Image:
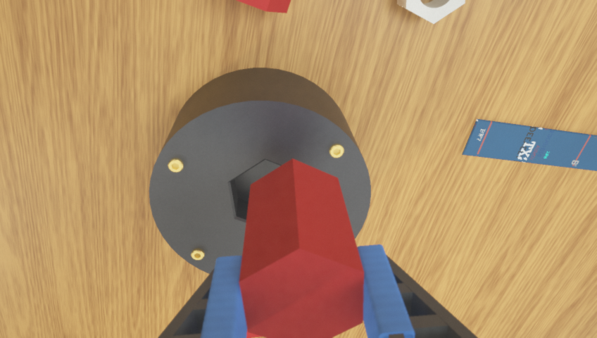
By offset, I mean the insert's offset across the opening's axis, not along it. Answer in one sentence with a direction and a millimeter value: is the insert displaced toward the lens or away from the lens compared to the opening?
It is displaced 14.3 mm toward the lens.

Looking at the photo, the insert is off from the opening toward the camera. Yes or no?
Yes

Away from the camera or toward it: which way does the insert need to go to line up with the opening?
away

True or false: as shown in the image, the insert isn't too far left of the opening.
True

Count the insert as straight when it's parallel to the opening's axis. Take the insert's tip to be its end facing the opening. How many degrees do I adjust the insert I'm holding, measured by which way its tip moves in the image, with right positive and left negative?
-1.7°

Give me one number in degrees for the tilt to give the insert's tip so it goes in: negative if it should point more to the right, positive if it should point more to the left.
+1.7°

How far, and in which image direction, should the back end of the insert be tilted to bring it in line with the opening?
1.7° to the right

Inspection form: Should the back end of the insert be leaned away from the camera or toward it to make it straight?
The back end should be leaned 2.5° away from the camera.

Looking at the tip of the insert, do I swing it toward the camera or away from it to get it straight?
Toward

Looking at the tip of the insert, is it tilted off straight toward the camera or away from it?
Away
